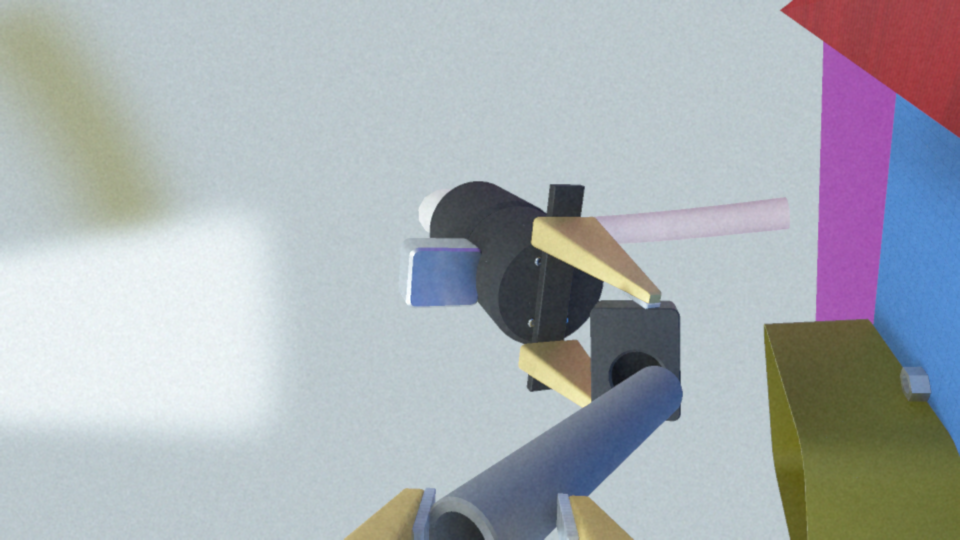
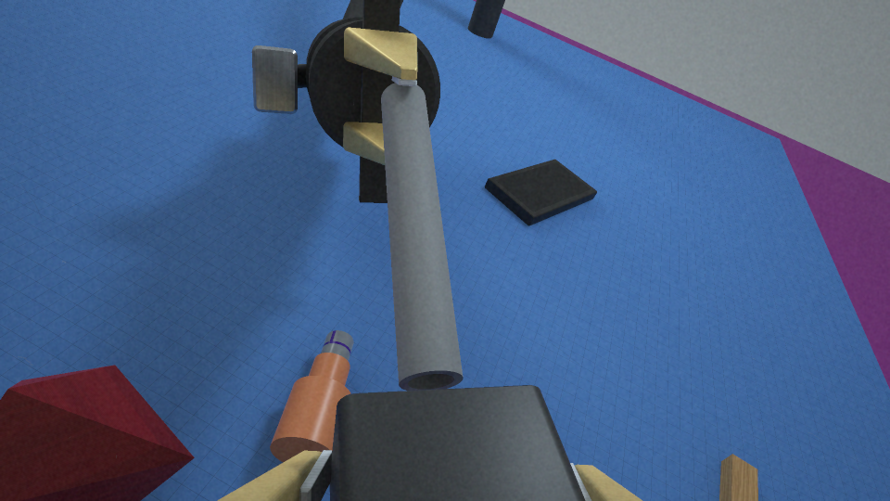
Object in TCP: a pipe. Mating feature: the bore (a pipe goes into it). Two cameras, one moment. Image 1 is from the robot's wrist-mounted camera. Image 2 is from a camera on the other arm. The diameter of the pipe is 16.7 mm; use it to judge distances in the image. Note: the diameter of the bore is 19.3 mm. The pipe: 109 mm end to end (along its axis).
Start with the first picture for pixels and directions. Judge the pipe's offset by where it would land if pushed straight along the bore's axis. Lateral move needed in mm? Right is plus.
-6 mm

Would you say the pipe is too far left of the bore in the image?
No

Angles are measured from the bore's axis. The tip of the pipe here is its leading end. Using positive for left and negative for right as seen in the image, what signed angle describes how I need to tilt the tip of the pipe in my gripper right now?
18.6°

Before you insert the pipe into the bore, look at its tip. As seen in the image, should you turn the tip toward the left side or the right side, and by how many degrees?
The left side, 18.6 degrees

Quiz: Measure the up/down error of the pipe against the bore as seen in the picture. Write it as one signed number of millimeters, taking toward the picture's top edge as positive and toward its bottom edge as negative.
+1 mm

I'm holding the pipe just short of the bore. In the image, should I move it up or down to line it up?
down
